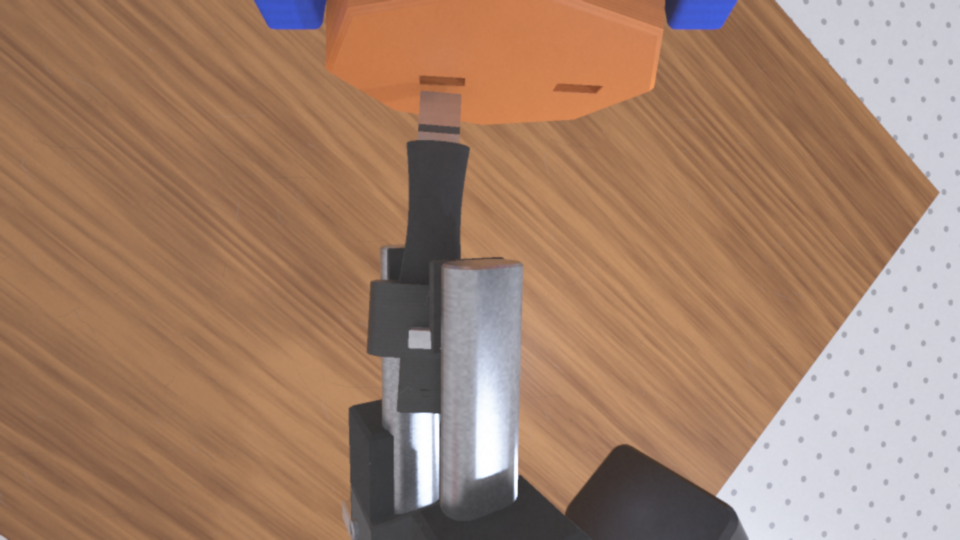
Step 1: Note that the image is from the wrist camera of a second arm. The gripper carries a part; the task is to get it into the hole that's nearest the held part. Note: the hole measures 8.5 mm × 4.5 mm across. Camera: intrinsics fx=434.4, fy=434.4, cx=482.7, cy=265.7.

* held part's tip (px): [441, 95]
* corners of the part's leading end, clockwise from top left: [420, 90], [461, 94], [461, 101], [421, 97]
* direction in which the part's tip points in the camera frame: [0.05, -1.00, 0.00]
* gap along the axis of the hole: 2.1 mm
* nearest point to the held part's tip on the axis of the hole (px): [441, 92]
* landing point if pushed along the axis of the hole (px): [441, 84]

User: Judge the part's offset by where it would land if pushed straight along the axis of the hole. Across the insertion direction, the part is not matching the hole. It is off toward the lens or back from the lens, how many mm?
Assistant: Back from the lens, 1.8 mm.

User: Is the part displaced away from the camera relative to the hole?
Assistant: Yes

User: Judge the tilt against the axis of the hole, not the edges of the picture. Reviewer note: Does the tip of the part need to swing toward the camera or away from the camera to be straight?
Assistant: The tip needs to swing 3.0° toward the camera.

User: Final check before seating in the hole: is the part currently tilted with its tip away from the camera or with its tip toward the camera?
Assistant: It is tilted with its tip 3.0° away from the camera.

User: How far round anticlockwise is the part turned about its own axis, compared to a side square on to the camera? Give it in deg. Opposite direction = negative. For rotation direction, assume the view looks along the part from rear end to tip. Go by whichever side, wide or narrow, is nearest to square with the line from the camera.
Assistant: 1.6

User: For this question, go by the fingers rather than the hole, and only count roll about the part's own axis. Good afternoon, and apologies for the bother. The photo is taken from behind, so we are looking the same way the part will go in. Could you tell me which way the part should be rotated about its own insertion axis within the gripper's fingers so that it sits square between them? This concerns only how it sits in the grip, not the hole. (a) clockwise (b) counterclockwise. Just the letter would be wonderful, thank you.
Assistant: a

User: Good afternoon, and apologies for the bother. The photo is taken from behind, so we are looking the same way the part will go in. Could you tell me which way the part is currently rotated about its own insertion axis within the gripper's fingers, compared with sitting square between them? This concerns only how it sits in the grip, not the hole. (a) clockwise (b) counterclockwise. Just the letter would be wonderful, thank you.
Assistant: b
